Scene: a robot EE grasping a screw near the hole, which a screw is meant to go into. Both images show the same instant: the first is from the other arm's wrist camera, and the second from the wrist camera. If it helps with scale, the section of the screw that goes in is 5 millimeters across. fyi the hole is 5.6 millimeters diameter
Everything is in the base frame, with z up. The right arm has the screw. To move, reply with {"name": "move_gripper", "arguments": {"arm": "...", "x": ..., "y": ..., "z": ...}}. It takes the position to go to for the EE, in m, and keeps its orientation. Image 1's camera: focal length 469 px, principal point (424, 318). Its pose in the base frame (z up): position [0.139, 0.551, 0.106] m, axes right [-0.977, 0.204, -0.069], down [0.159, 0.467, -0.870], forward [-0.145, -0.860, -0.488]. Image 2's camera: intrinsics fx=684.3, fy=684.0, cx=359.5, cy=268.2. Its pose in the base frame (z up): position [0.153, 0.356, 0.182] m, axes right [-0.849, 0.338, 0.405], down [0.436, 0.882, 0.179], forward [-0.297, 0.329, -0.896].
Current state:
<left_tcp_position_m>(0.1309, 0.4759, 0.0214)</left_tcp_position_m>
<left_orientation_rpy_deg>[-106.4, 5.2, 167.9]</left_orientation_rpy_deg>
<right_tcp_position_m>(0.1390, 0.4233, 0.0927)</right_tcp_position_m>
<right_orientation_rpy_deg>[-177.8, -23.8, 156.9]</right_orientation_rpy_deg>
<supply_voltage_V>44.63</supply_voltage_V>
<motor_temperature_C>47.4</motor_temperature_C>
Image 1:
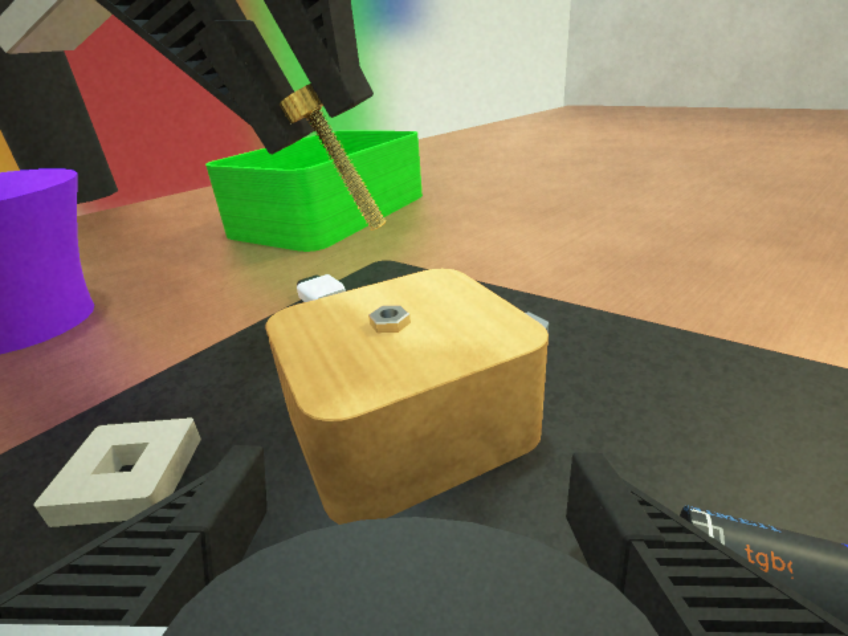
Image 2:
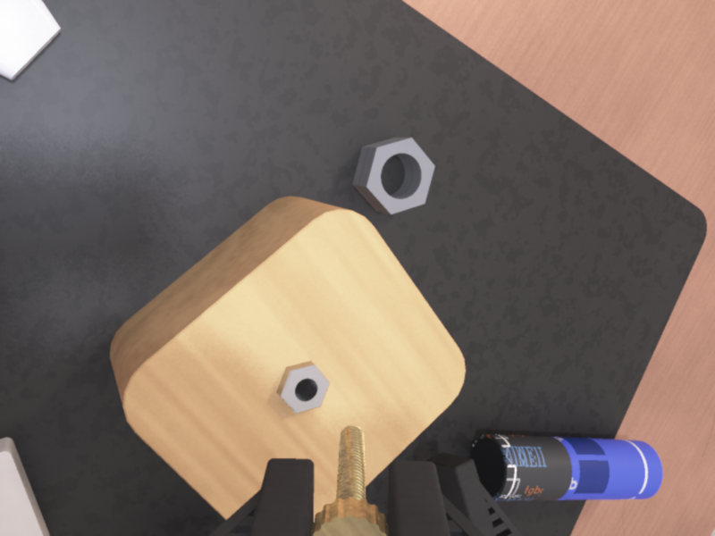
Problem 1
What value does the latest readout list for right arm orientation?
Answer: [-177.8, -23.8, 156.9]
